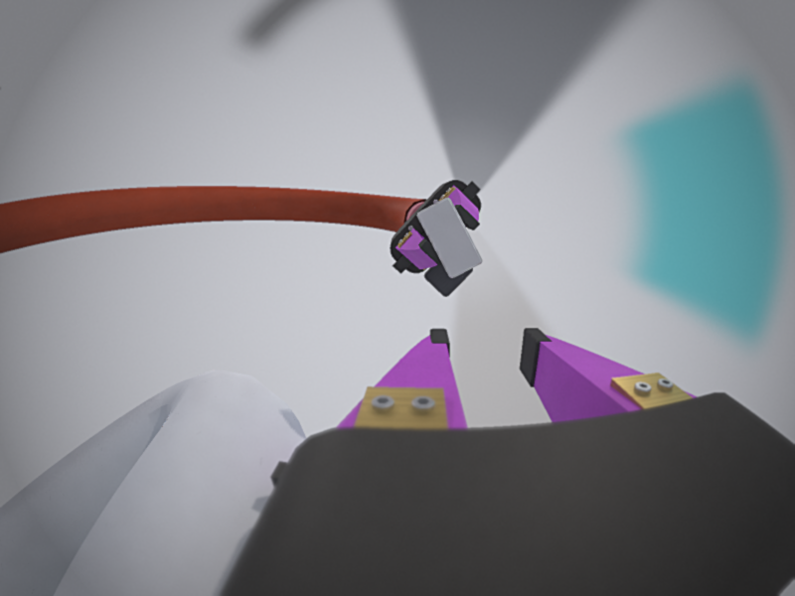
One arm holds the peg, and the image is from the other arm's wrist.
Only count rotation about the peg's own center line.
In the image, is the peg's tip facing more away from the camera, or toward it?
Toward
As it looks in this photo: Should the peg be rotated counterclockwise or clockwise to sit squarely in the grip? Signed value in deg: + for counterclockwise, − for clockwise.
+19
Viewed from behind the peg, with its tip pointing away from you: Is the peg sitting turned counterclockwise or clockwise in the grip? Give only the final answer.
Counterclockwise
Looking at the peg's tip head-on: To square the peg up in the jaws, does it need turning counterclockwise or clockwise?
Counterclockwise
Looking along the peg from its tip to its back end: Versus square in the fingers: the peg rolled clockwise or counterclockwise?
Clockwise
